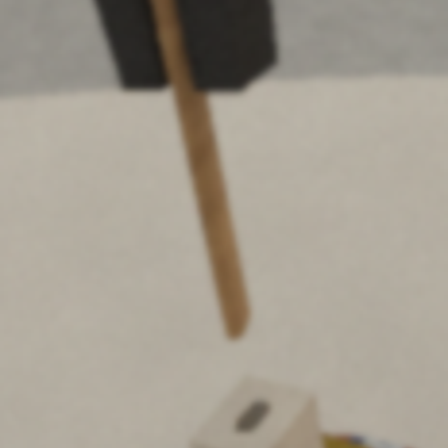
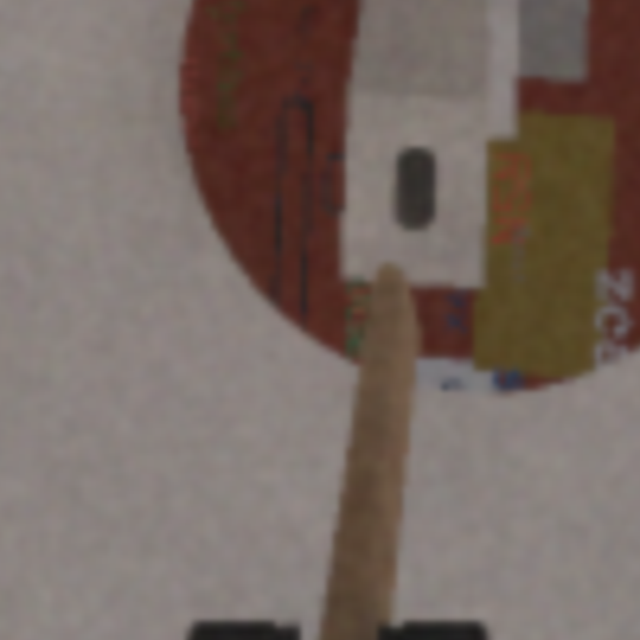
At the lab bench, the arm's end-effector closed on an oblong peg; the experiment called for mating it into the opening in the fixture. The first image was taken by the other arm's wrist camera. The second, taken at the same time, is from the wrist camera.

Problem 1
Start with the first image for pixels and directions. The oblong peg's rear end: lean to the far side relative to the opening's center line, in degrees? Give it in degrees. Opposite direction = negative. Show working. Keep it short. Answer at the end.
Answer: Tip at (238, 325)
50 mm back along its center line: (179, 41)
If it were straight, that would be at (183, 32)
The difference has a component of 7.5 px to the near side
At about 2.49 px/mm, that's 7.5 / 2.49 = 3.0 mm
Its rear end leans asin(3.0 / 50) = 3° that way, so its tip points to the far side
=> -3
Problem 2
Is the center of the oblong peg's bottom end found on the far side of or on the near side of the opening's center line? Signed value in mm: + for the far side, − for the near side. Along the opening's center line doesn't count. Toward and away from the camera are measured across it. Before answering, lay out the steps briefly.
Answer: The first image: tip at (238, 325), opening at (252, 416)
The second image: tip at (396, 306), opening at (415, 189)
Let g be the gap along the axis, d the offset away from the first image's camera, and s the offset to the right in the first image
s ≈ 0.8 mm
In the first image it looks 14.7 mm out along the axis: 0.77 g + 0.64 d = 14.7
In the second image it looks -1.1 mm across the axis (right is positive): 0.63 d - 0.78 s = -1.1
Solving: g = 19.7 mm, d = -0.8 mm
=> -0.8
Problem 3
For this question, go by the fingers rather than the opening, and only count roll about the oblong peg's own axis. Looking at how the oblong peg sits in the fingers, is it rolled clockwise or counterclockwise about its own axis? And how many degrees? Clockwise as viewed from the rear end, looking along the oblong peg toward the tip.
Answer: 14 degrees counterclockwise
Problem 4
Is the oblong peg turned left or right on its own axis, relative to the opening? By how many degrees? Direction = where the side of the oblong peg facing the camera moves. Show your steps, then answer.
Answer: Across its tip, its midline runs from (229, 324) to (248, 325)
Matched to the opening, that would run from (230, 323) to (247, 327)
So it's rolled about 16° right
=> 16 degrees right
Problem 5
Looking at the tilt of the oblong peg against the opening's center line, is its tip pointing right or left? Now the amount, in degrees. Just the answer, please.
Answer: 1 degree right
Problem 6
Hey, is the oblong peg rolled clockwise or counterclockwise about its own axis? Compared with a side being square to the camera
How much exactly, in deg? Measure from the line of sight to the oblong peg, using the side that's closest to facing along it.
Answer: Unclear from this view: somewhere between 31 degrees clockwise and 2 degrees counterclockwise. I'd look again from closer, or from another side.
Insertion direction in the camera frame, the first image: [0.09, 0.74, 0.67]
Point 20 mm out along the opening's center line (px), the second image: (407, 310)
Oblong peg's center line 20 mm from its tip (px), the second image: (378, 446)
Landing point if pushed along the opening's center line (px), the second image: (404, 188)
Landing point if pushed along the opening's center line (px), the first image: (257, 418)
